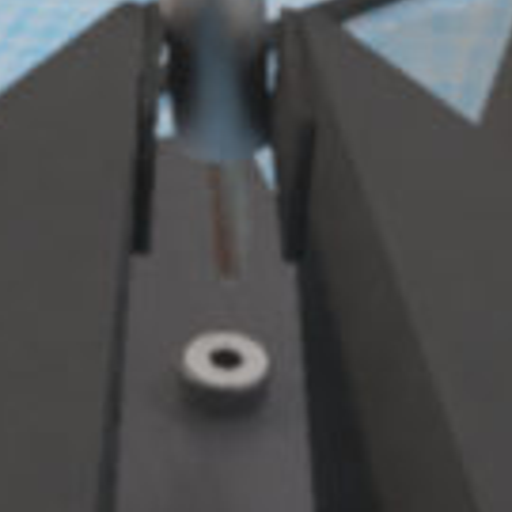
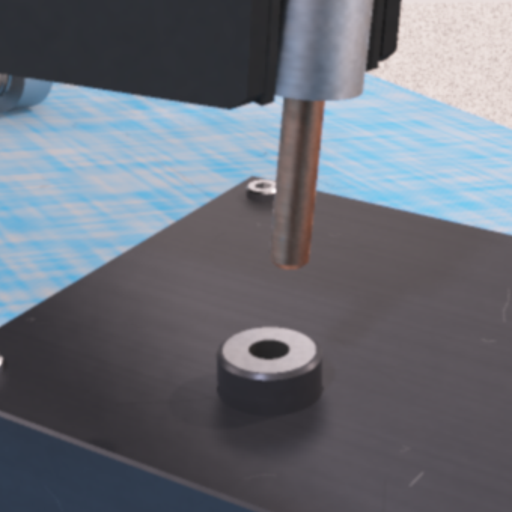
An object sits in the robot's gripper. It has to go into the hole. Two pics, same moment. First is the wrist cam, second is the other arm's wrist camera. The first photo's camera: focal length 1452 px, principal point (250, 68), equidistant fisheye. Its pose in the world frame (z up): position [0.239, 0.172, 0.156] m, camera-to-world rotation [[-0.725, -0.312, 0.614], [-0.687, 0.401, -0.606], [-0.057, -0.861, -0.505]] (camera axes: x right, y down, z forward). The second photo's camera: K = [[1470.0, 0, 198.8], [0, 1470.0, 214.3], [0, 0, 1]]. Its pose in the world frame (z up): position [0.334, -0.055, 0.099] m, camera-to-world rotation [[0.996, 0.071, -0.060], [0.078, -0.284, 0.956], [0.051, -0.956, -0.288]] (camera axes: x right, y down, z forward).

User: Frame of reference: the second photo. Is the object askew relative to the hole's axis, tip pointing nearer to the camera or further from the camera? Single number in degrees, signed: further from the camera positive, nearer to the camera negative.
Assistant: -5

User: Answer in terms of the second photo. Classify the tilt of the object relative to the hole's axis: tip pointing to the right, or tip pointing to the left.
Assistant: left

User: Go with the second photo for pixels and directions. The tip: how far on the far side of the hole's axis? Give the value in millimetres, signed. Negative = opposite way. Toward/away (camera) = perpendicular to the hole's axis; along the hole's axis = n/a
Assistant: -2.2

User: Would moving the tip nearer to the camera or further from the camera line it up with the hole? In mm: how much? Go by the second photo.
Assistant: 2.2 mm further
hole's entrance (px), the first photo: (226, 359)
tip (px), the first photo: (233, 270)
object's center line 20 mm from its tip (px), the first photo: (221, 119)
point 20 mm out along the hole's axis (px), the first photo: (239, 218)
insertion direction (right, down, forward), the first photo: [-0.08, 0.88, 0.47]
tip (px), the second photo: (288, 264)
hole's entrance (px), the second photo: (269, 349)
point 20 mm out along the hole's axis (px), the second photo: (266, 169)
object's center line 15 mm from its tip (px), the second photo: (302, 117)
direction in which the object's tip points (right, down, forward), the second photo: [-0.07, 0.95, 0.32]
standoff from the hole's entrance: 10.8 mm
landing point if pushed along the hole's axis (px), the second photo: (289, 360)
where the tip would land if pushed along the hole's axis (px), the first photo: (226, 343)

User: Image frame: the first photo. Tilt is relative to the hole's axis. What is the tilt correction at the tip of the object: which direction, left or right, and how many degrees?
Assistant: Left, 8°
